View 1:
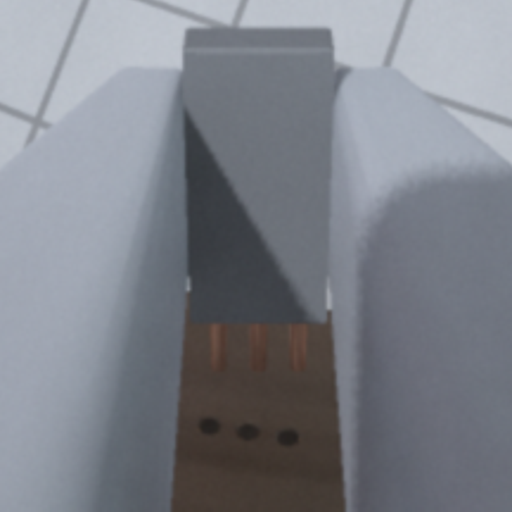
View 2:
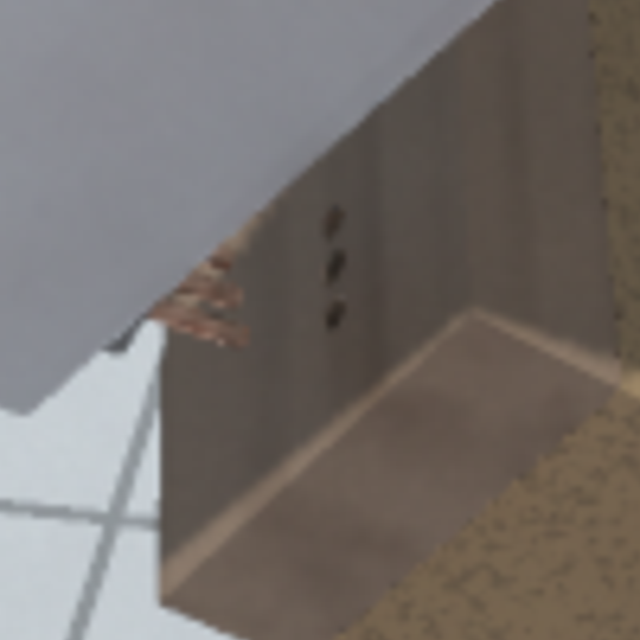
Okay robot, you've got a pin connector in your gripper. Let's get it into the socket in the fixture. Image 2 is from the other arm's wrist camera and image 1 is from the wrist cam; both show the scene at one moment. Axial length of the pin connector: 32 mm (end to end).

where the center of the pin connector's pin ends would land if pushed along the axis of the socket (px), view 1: (257, 389)
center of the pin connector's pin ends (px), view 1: (258, 367)
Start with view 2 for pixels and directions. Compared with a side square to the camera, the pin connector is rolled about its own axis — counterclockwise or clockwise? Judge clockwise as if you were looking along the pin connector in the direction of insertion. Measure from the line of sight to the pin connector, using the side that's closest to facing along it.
clockwise
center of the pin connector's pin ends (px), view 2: (236, 299)
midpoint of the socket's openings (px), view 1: (248, 430)
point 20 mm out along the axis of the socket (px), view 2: (30, 119)
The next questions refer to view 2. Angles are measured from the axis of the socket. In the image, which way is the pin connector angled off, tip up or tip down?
Tip up
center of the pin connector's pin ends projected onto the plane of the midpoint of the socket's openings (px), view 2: (280, 320)
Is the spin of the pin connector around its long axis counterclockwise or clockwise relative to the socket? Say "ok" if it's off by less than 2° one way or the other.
counterclockwise
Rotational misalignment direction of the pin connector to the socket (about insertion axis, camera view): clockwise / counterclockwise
counterclockwise
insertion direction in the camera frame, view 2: [0.80, 0.41, 0.44]
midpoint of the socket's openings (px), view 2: (333, 267)
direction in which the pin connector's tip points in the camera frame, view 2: [0.86, 0.31, 0.40]
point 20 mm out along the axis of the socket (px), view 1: (250, 263)
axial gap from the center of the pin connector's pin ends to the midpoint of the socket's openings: 0.0030 m
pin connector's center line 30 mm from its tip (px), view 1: (258, 65)
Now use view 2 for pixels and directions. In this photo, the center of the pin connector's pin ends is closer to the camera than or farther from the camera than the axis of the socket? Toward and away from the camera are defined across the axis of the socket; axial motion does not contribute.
farther
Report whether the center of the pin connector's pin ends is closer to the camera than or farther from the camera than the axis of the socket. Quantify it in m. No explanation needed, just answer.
farther, 0.0032 m
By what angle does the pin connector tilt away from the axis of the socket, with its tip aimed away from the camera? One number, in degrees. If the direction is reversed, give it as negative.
-3
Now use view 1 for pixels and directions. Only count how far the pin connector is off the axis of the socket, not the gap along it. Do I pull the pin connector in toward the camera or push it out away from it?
Pull it in toward the camera, 5.0 mm.
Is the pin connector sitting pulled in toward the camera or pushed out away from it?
Pushed out away from the camera, 5.0 mm.
